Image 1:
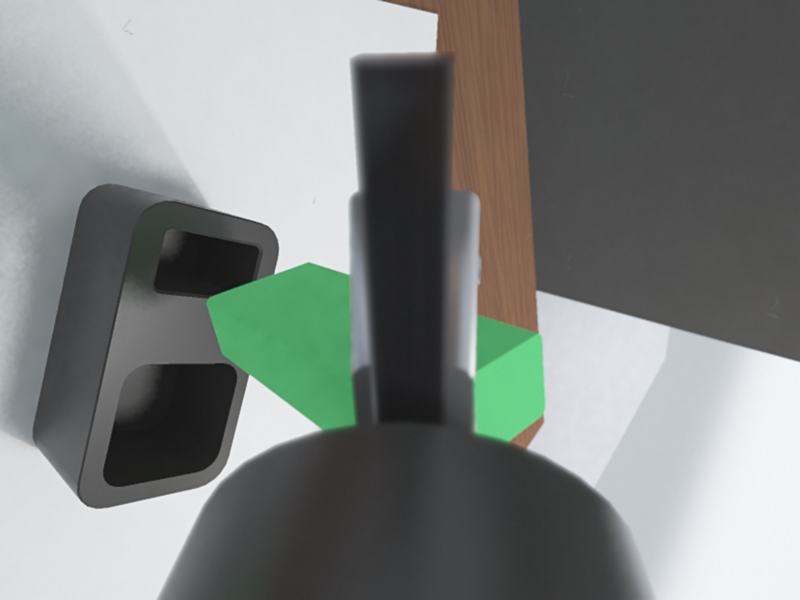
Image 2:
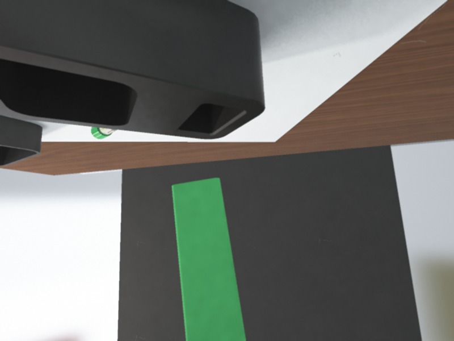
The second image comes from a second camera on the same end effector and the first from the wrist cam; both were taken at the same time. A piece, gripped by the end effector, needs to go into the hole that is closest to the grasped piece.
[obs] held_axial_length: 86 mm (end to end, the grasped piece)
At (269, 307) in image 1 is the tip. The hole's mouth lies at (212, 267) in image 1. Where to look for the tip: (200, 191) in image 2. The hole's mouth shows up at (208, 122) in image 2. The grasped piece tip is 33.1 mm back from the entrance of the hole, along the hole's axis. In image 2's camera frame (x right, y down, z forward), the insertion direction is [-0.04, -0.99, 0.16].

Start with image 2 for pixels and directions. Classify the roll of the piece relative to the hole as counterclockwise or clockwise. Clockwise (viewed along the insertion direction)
counterclockwise
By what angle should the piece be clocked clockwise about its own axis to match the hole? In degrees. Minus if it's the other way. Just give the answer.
29
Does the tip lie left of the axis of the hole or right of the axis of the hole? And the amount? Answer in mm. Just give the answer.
left, 4 mm
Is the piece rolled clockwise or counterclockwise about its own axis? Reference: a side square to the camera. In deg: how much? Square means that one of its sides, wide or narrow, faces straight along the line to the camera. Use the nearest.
counterclockwise, 5°
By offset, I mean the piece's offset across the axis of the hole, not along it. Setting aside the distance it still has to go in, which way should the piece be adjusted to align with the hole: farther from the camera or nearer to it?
Farther
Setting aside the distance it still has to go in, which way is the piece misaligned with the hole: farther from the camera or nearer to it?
Nearer
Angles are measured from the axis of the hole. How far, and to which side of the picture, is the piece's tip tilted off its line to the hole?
6° to the left
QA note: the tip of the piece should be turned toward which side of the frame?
Right
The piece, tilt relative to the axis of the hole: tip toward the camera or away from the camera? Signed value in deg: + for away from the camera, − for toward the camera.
10
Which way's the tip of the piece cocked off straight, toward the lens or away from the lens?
Away
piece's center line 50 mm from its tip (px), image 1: (367, 356)
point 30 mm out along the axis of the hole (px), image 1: (266, 289)
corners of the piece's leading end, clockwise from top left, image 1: (205, 299), (312, 260), (323, 314), (223, 357)
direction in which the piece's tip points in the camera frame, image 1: [-0.63, -0.21, 0.75]
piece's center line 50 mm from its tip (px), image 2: (217, 318)
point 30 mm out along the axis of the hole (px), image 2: (210, 184)
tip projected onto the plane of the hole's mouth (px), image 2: (199, 121)
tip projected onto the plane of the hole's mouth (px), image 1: (209, 280)
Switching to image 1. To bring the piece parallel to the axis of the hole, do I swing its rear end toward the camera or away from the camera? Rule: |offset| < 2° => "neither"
away
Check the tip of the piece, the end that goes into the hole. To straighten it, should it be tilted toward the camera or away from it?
Toward the camera
